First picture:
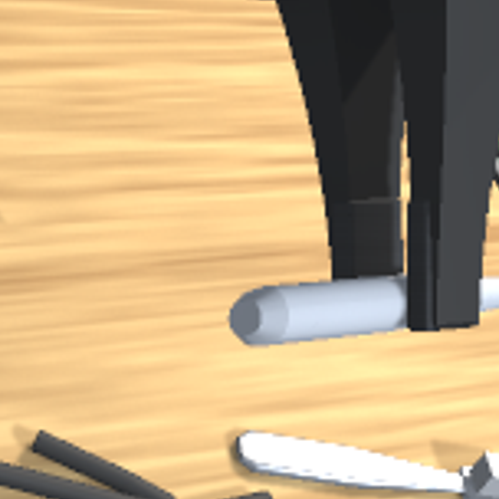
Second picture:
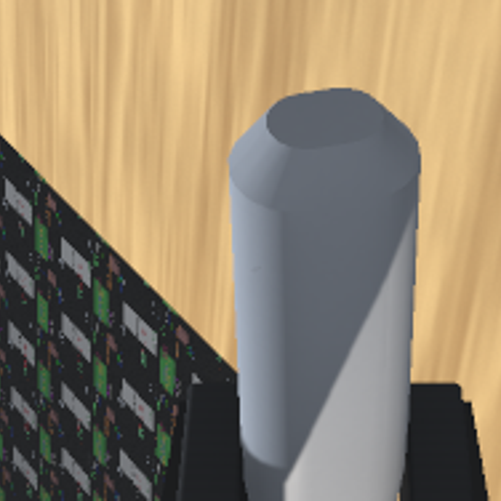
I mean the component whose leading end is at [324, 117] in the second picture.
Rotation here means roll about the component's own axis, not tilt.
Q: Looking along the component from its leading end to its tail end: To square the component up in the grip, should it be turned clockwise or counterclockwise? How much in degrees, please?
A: 14° clockwise
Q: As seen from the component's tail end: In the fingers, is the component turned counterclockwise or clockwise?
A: clockwise
